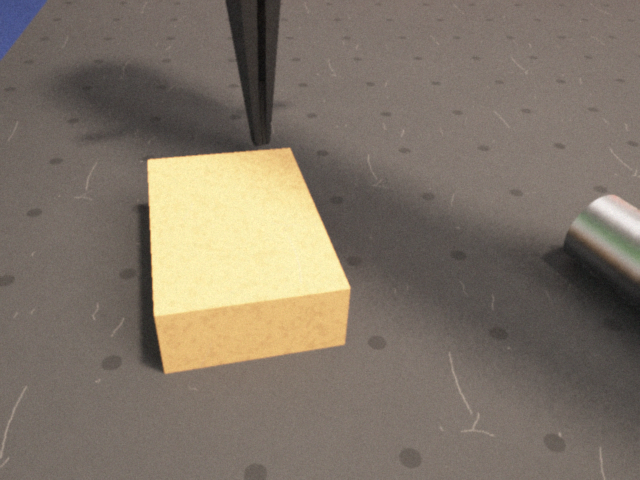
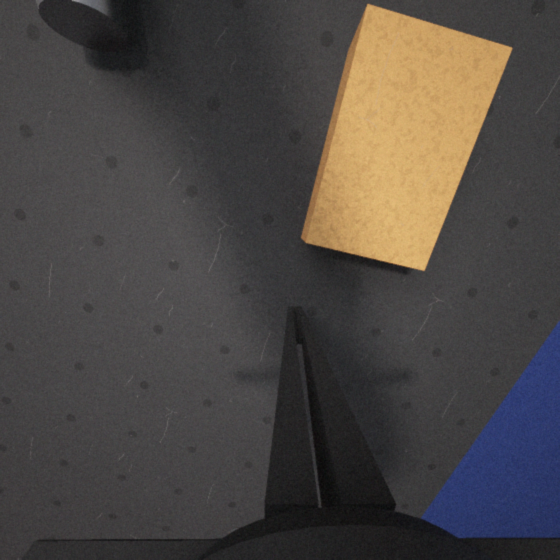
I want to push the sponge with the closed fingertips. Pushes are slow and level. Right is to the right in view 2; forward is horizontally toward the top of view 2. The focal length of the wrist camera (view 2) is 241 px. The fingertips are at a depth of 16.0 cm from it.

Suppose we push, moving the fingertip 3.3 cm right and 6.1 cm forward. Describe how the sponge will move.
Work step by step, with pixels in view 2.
The push goes from (294, 309) to (351, 213).
In view 2, it goes mostly up.
The center of mass is at (386, 160). Projected to the push's height, it's at (381, 163).
The push's line passes through the center of mass.
Pushing up, through the center of mass, slides it with almost no turn.
Answer: It slides along with almost no turn.

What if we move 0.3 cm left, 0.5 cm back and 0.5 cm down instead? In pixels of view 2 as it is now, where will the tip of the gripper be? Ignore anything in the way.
(289, 312)

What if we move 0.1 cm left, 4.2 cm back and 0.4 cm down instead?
(292, 360)
